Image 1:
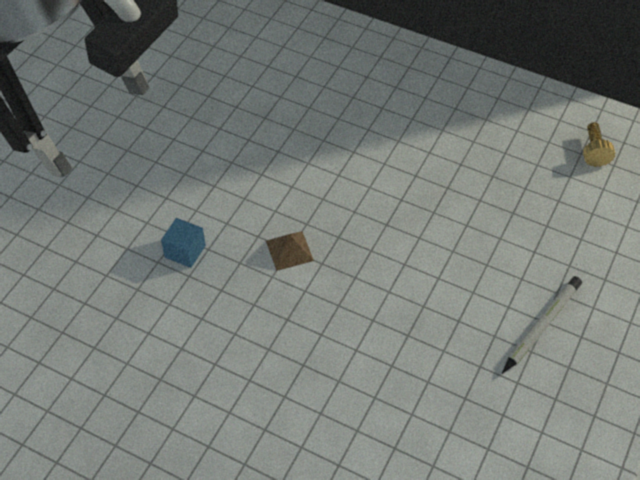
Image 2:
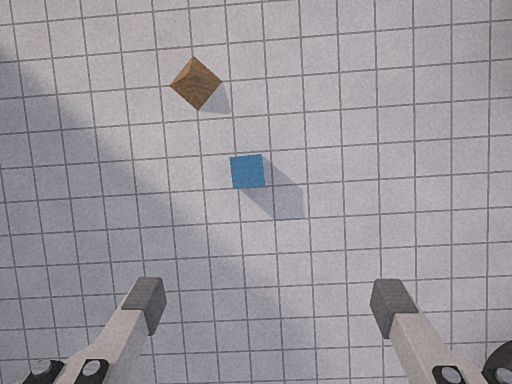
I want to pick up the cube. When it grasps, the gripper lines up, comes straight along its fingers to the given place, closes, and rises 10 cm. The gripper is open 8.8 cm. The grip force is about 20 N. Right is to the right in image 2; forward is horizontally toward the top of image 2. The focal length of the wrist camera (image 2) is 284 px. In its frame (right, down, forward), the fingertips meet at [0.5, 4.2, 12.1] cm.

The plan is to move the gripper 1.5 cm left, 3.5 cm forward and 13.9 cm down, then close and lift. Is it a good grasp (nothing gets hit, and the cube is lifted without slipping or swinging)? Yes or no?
Yes

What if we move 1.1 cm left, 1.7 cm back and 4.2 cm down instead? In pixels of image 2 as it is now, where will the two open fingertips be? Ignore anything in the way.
[172, 287] and [323, 288]

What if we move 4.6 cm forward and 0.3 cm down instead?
[163, 183] and [373, 182]

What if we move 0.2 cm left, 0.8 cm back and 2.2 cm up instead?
[137, 339] and [386, 343]

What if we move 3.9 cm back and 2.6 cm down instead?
[184, 338] and [350, 340]

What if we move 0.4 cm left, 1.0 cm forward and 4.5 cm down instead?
[184, 240] and [336, 240]

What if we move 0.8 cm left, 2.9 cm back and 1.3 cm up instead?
[136, 375] and [360, 380]

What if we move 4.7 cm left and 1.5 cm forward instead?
[57, 255] and [260, 256]
